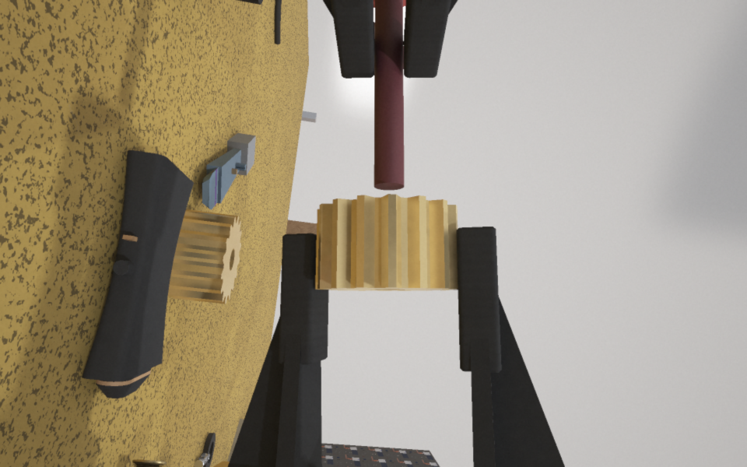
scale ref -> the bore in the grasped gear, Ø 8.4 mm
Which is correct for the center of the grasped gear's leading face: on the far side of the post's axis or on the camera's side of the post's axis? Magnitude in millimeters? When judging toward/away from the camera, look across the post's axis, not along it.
2 mm to the camera's side

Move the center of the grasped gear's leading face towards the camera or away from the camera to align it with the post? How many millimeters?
2 mm away

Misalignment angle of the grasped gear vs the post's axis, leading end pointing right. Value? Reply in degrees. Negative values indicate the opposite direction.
0

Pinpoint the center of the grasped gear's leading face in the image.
[387, 210]

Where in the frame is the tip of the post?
[389, 186]

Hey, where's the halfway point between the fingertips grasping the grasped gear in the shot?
[387, 234]

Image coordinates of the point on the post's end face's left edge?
[374, 186]

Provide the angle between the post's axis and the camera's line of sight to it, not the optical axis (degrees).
75

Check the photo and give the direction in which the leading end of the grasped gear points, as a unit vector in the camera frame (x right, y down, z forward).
[0.00, -0.99, 0.15]

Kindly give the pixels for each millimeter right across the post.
4.1

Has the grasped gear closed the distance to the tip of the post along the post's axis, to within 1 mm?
No

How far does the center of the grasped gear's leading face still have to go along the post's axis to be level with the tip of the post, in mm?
6 mm

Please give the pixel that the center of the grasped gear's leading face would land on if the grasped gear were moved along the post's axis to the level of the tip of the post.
[387, 184]

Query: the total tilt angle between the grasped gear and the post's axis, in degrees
0
